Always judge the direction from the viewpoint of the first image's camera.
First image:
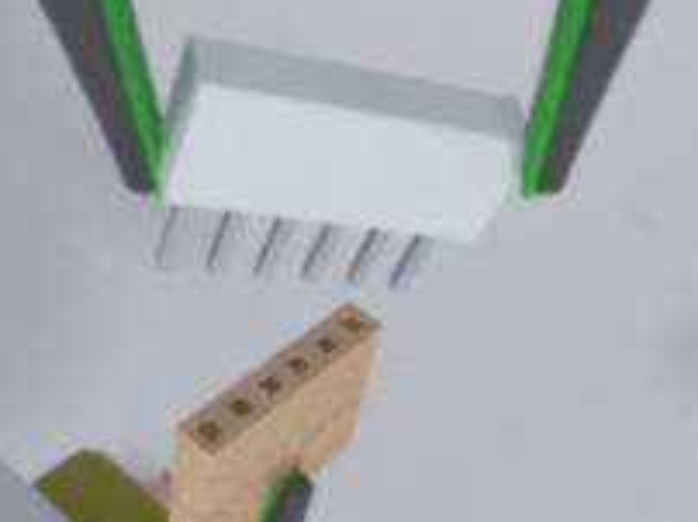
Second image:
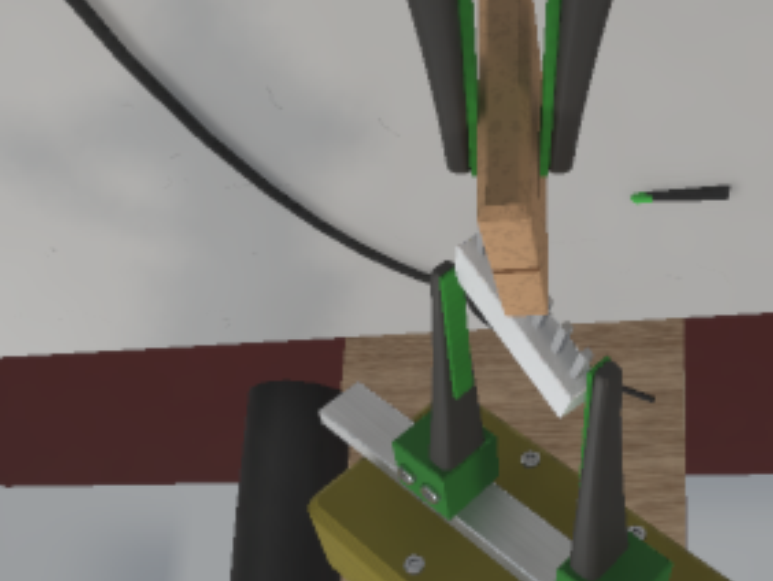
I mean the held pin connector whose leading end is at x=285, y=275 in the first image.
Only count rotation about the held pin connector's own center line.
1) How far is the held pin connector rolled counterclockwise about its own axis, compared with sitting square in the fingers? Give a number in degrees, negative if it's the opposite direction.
13.2
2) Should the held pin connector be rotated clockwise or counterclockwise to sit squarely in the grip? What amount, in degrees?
clockwise, 13.2°
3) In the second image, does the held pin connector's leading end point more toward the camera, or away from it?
toward
